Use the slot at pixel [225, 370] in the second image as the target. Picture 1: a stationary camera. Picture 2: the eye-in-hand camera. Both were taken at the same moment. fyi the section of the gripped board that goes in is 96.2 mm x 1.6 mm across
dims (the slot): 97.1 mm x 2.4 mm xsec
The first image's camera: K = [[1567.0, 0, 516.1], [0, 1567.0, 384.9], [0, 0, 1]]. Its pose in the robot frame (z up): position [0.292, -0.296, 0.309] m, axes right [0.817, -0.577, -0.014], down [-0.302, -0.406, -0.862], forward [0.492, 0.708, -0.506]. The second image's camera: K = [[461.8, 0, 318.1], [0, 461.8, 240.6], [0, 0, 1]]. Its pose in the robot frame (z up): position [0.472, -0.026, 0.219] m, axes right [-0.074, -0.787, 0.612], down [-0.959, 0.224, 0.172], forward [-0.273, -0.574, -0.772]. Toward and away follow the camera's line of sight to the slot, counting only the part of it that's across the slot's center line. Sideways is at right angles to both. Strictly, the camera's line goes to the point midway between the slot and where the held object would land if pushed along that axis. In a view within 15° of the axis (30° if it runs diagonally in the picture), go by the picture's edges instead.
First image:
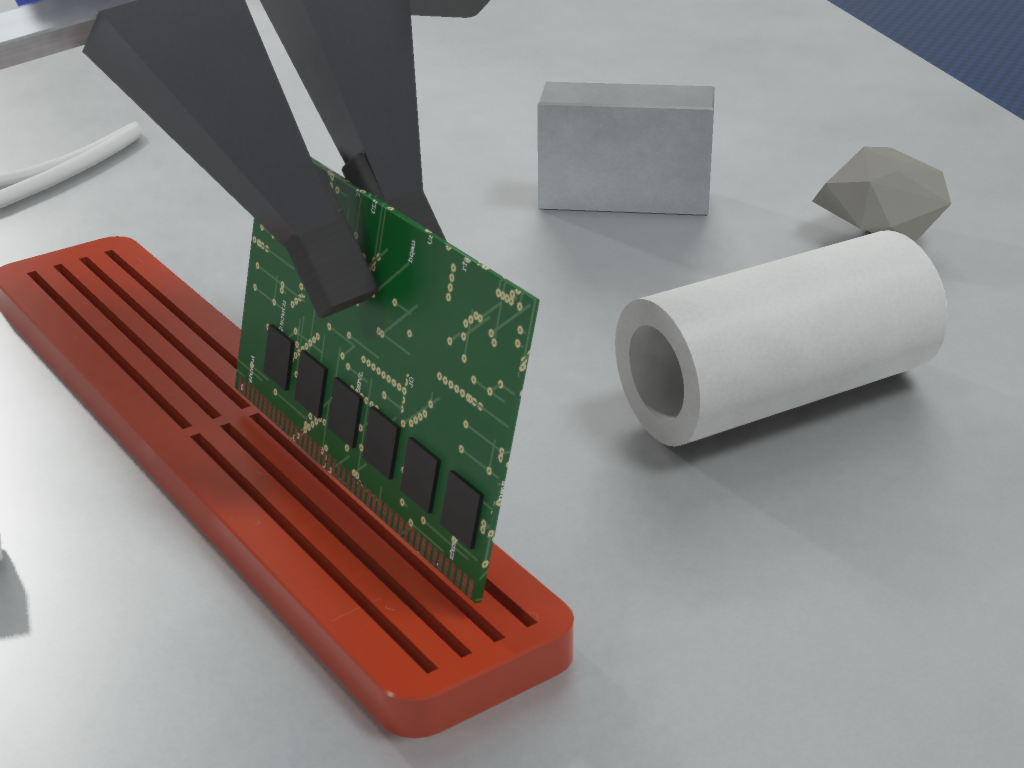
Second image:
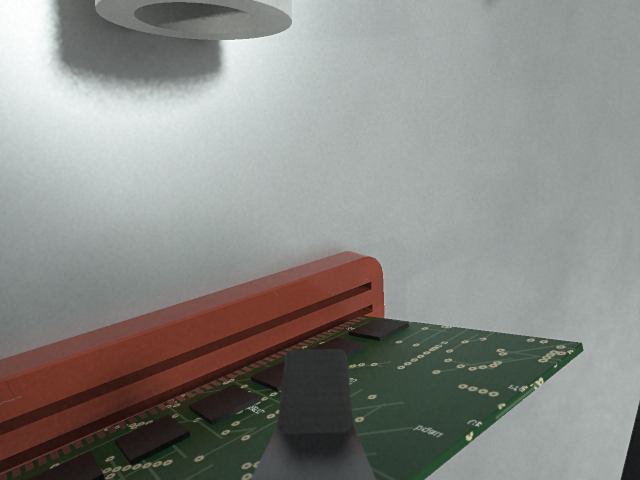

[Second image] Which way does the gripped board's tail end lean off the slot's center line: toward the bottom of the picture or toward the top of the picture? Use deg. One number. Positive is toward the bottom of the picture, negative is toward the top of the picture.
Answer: -7
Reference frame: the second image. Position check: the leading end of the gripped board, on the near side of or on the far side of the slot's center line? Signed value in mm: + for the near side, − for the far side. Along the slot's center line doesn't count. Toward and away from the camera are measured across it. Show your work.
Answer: The second image: leading end at [203, 388], slot at [225, 370]
The first image: leading end at [345, 484], slot at [363, 514]
Let g be the gap along the axis, d the offset away from the second image's camera, and s the offset downward in the second image
s ≈ 6.0 mm
In the second image it looks -1.2 mm out along the axis: 0.6 g + 0.8 d - 0.03 s = -1.2
In the first image it looks 6.5 mm out along the axis: 0.82 g - 0.49 d + 0.29 s = 6.5
Solving: g = 3.5 mm, d = -3.9 mm
Final answer: 3.9
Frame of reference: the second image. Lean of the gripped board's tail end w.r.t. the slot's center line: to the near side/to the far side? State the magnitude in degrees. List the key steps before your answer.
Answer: If it were straight, the gripped board would be seen about 36° from end-on
It's seen about 26° from end-on
Its tail end leans 36 - 26 = 10° to the near side, so its leading end points to the far side
Final answer: 10° to the near side
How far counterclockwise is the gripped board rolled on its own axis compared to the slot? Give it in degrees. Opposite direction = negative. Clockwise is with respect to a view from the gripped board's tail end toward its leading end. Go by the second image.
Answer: 0
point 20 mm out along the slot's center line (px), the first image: [357, 431]
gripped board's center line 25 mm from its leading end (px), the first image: [361, 373]
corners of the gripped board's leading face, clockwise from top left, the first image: [239, 392], [245, 392], [474, 595], [467, 597]
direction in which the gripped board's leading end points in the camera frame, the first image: [-0.17, 0.91, 0.38]
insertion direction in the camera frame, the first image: [0.01, 0.86, 0.51]
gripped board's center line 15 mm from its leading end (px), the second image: [232, 404]
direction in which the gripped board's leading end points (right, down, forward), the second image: [-0.58, 0.05, 0.81]
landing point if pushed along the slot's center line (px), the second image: [197, 382]
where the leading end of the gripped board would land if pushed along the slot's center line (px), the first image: [346, 498]
